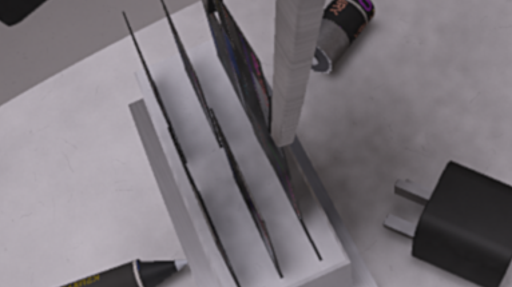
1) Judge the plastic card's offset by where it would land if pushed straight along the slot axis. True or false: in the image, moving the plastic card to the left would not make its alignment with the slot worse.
False
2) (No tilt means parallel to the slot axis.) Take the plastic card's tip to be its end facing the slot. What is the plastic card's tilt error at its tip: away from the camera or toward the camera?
The tip is off by 9° toward the camera.
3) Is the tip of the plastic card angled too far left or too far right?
Too far right
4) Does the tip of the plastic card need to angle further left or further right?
Further left
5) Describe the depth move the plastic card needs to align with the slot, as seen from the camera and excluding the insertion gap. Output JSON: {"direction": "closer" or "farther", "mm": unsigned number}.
{"direction": "closer", "mm": 14.1}
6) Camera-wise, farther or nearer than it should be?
Farther
